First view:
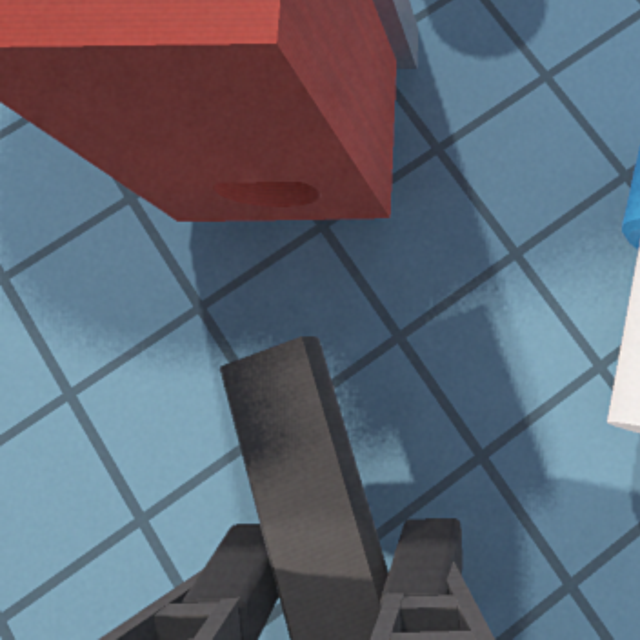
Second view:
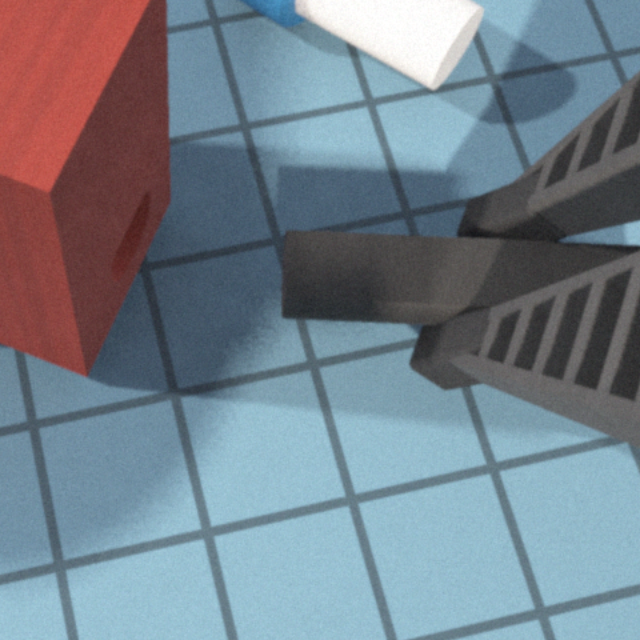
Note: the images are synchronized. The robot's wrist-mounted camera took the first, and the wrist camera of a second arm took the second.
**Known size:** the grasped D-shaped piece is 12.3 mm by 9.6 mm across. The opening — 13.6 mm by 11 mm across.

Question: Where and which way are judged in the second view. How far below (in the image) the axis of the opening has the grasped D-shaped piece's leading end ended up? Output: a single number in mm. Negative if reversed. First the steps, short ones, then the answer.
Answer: Tip at (284, 274), opening at (131, 236)
Gap along the axis ≈ 21.9 mm
Pushed straight in, it lands at (138, 219)
Its miss has a component of 17.9 px up in the image
Scale that way ≈ 7.15 px/mm
Offset = 17.9 / 7.15 = 2.5 mm
Answer: -2.5

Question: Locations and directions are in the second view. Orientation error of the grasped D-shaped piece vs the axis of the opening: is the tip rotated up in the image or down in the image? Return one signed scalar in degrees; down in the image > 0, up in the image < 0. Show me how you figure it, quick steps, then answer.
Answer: Tip at (284, 274)
30 mm back along its center line: (502, 283)
If it were straight, that would be at (493, 352)
The difference has a component of 68.4 px up in the image
At about 7.39 px/mm, that's 68.4 / 7.39 = 9.3 mm
Its tail end leans asin(9.3 / 30) = 18° that way, so its tip points down in the image
Answer: +18

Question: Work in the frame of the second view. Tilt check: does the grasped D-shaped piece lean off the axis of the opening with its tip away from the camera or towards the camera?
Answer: towards

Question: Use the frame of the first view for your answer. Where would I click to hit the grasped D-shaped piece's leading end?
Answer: (270, 354)

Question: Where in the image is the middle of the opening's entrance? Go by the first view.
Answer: (268, 192)

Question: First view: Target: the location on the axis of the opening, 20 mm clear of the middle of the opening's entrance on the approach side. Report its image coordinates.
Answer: (255, 341)

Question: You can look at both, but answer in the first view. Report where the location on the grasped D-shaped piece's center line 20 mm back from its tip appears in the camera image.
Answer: (314, 511)

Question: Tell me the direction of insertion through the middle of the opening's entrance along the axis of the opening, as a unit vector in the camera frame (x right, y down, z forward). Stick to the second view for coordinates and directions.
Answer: [-0.93, -0.35, 0.14]

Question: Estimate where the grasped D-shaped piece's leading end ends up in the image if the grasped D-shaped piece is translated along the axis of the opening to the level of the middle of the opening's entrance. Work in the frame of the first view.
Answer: (283, 189)

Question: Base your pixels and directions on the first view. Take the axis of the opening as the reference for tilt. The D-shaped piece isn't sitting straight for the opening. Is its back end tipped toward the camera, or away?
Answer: Toward

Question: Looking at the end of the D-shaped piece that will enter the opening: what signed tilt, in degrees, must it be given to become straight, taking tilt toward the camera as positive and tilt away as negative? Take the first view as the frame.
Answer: 7°
